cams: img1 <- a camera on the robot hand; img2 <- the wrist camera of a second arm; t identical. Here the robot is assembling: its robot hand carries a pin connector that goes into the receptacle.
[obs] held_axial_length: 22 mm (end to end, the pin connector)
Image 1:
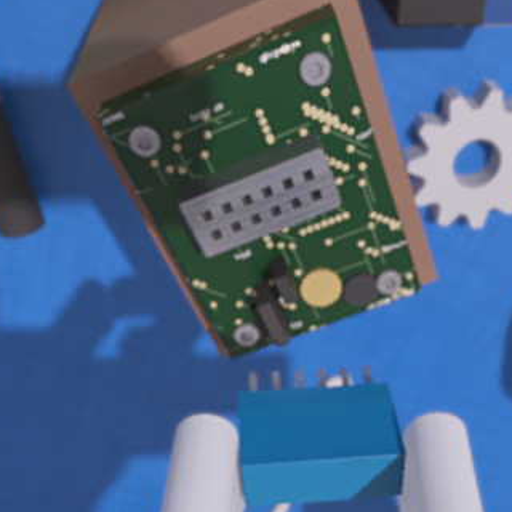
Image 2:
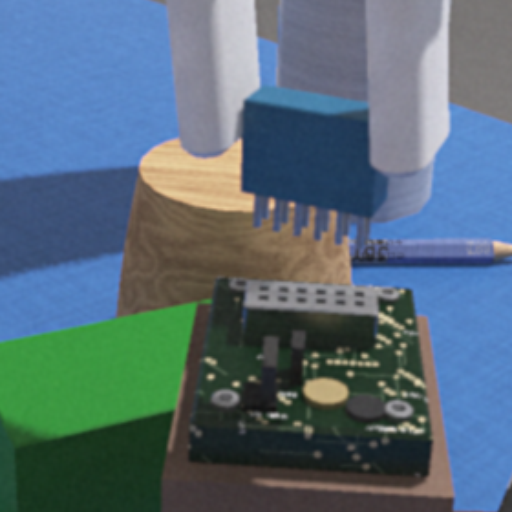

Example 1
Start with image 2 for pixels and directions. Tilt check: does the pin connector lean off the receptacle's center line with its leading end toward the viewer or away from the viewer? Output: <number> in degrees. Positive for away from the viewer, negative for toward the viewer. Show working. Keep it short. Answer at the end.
Leading end at (311, 232)
20 mm back along its center line: (318, 116)
If it were straight, that would be at (318, 116)
The difference has a component of 0.0 px toward the viewer
At about 2.26 px/mm, that's 0.0 / 2.26 = 0.0 mm
Its rear end leans asin(0.0 / 20) = 0° that way
Answer: 0
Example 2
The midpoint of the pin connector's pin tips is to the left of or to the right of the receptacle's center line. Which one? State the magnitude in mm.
left, 0.8 mm
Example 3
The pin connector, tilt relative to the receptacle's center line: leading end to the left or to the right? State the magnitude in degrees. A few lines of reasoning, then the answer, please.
Leading end at (311, 232)
20 mm back along its center line: (318, 116)
If it were straight, that would be at (318, 116)
The difference has a component of 0.6 px to the left
At about 6.47 px/mm, that's 0.6 / 6.47 = 0.1 mm
Its rear end leans asin(0.1 / 20) = 0° that way
Answer: 0°
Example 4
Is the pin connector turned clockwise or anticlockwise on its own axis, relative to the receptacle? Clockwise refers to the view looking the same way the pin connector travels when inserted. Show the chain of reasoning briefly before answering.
Across its leading end, its midline runs from (258, 221) to (365, 244)
Matched to the receptacle, that would run from (253, 229) to (368, 235)
So it's rolled about 20° clockwise
Answer: clockwise
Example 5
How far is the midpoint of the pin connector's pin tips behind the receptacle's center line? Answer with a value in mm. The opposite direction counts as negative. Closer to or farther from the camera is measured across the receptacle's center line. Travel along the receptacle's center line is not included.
-19.4
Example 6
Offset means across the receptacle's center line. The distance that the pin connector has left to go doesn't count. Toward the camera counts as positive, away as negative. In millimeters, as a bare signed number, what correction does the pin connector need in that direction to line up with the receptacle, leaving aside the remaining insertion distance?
-19.4
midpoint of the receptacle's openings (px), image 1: (261, 206)
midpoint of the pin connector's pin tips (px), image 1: (309, 381)
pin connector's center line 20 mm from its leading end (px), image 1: (322, 470)
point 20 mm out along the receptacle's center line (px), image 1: (267, 269)
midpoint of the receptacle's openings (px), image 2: (311, 295)
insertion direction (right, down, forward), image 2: [-0.04, 0.92, 0.40]
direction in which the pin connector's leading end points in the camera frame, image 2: [-0.04, 0.92, 0.40]
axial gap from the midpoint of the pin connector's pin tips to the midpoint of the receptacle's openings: 22.2 mm
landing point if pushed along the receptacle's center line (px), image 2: (303, 350)
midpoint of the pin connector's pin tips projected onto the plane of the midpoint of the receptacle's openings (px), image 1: (298, 304)
